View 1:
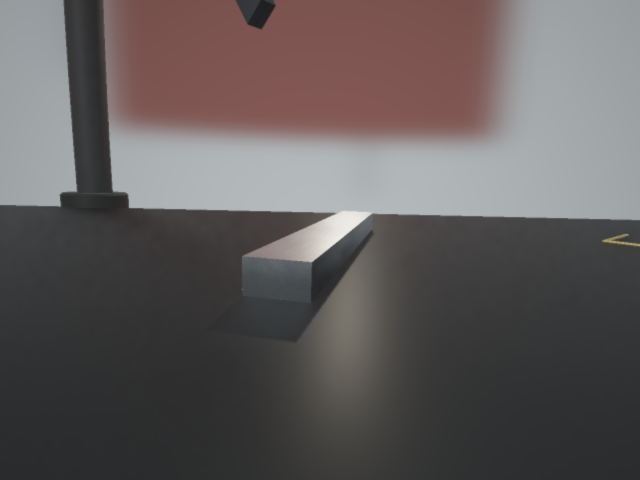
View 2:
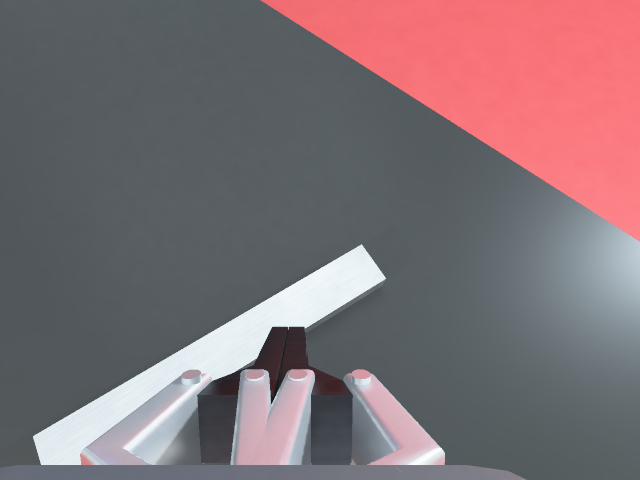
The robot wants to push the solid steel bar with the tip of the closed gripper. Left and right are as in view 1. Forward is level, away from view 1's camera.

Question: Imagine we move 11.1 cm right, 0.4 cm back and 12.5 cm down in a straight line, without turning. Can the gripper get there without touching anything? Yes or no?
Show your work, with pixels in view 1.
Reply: Path of the gripper's tip: (261, 15) to (429, 223)
Height above the table: 14.9 cm to 2.4 cm
Nothing is in the way.
Answer: Yes
